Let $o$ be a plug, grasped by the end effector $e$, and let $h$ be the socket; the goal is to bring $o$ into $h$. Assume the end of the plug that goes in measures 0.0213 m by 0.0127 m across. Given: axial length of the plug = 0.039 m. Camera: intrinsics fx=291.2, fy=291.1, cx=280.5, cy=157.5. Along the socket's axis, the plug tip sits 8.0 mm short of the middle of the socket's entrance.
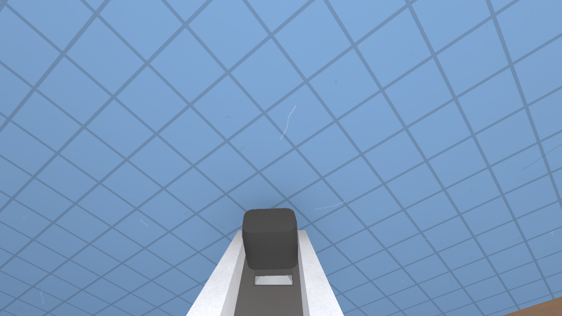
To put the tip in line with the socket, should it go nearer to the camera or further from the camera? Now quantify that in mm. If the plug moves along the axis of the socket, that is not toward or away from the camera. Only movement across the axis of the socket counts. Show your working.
Tip at [273, 266], socket at [273, 274]
Gap along the axis ≈ 8.0 mm
Pushed straight in, it lands at [273, 274]
Its miss has a component of 0.1 px further from the camera
Scale that way ≈ 1.48 px/mm
Offset = 0.1 / 1.48 = 0.1 mm
Answer: 0.1 mm nearer
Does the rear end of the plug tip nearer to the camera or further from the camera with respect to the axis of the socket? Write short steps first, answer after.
Tip at [273, 266]
30 mm back along its center line: [270, 231]
If it were straight, that would be at [273, 229]
The difference has a component of 2.1 px nearer to the camera
At about 1.45 px/mm, that's 2.1 / 1.45 = 1.4 mm
Its rear end leans asin(1.4 / 30) = 3° that way, so its tip points further from the camera
Answer: nearer
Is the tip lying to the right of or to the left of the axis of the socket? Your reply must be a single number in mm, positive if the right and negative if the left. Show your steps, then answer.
Tip at [273, 266], socket at [273, 274]
Gap along the axis ≈ 8.0 mm
Pushed straight in, it lands at [273, 274]
Its miss has a component of 0.2 px to the right
Scale that way ≈ 1.69 px/mm
Offset = 0.2 / 1.69 = 0.1 mm
Answer: 0.1
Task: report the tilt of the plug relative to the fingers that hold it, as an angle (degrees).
67
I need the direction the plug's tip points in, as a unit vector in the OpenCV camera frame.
[0.05, 0.81, 0.58]
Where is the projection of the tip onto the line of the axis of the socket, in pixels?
[273, 266]
